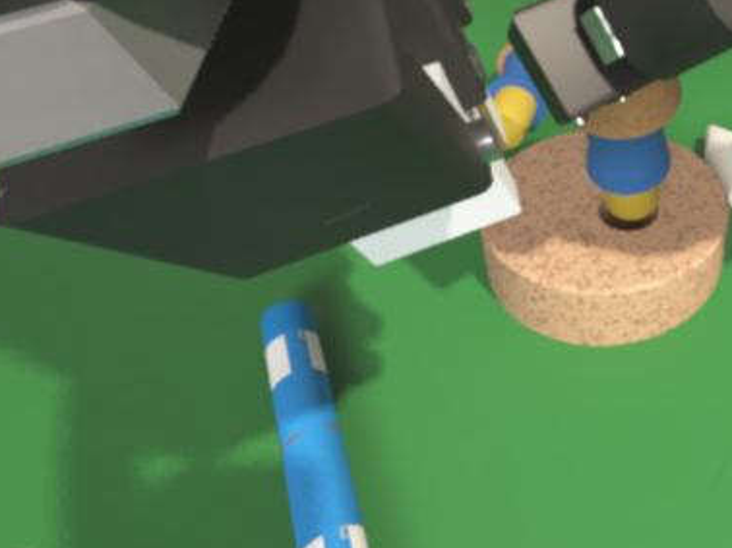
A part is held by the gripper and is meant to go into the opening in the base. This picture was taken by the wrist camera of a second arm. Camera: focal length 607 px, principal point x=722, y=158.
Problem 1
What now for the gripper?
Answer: Swing the part's rear end 4 degrees right and 15 degrees to the far side, pivoting on its tip. Shift the part 1 mm left and 1 mm to the near side. Then push it straight in.
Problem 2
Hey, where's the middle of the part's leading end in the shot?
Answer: x=632, y=198
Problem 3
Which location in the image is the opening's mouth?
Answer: x=628, y=210
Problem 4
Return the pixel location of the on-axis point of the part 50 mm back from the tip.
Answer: x=624, y=111
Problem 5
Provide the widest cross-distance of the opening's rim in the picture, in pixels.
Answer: 61 px
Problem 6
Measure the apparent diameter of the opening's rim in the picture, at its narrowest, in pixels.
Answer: 40 px
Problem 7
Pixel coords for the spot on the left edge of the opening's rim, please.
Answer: x=598, y=209
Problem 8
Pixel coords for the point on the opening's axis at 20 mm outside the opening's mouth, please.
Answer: x=629, y=170
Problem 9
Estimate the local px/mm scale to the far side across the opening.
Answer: 1.7
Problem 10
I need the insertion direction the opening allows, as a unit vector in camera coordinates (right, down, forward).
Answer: [-0.11, 0.79, 0.60]
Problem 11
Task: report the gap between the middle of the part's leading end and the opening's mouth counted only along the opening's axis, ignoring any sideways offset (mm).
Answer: 5 mm
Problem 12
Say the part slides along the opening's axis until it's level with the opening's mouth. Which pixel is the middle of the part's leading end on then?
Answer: x=631, y=207
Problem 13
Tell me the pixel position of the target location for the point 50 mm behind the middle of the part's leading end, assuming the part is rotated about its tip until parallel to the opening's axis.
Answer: x=636, y=87
